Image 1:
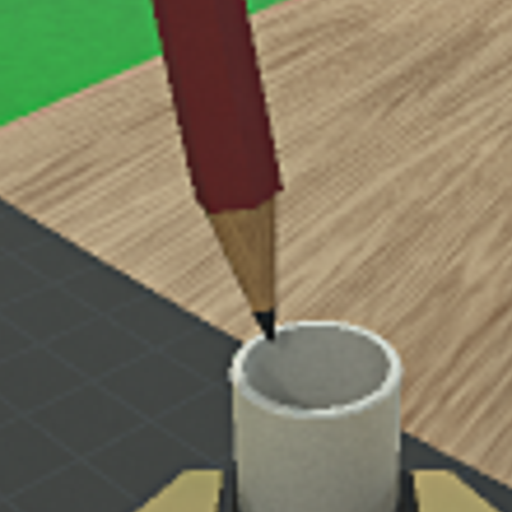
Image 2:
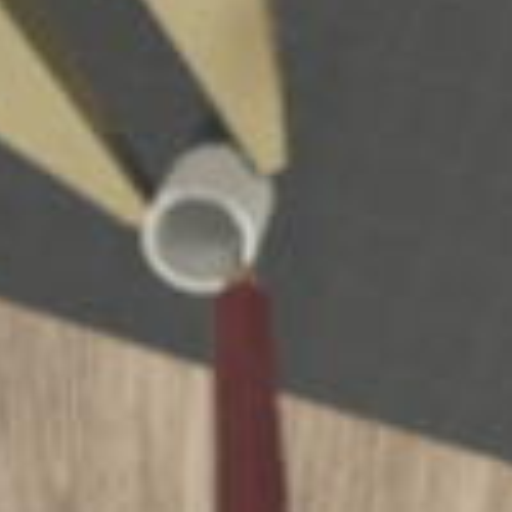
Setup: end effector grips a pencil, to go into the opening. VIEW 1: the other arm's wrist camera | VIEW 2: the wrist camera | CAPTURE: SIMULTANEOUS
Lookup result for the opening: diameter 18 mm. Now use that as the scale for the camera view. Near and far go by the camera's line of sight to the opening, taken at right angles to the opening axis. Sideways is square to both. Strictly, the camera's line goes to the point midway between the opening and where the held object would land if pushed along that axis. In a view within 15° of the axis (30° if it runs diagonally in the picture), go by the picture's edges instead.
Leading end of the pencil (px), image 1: [271, 340]
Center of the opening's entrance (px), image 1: [316, 365]
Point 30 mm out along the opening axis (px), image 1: [314, 140]
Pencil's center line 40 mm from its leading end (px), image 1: [205, 34]
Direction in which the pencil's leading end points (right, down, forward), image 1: [0.18, 0.95, 0.25]
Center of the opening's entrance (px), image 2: [198, 241]
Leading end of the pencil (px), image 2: [237, 253]
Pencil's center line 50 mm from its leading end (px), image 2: [245, 405]
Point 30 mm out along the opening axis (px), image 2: [161, 320]
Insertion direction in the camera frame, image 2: [0.16, -0.42, 0.89]
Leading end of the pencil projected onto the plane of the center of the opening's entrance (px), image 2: [237, 253]
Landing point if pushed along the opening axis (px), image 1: [271, 341]
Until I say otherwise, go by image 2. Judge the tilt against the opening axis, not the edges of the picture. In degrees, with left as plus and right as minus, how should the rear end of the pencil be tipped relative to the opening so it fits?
+10°
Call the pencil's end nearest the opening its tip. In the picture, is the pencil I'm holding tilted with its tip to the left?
Yes
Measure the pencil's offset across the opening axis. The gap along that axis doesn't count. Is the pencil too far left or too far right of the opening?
right
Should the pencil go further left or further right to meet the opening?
left
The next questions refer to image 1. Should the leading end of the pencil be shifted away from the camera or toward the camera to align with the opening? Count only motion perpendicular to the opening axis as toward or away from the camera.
Toward
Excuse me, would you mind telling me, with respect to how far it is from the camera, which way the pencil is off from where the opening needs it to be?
Too far from the camera
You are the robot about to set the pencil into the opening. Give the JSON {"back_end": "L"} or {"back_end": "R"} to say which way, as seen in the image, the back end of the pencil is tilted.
{"back_end": "L"}
